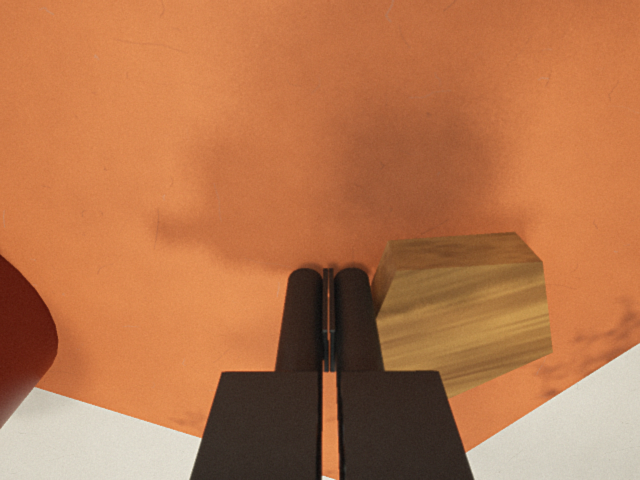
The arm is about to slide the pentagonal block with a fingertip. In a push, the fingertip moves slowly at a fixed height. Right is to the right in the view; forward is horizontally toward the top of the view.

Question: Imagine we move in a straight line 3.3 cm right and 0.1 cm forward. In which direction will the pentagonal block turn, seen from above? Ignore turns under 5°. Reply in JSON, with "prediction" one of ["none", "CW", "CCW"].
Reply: {"prediction": "CW"}
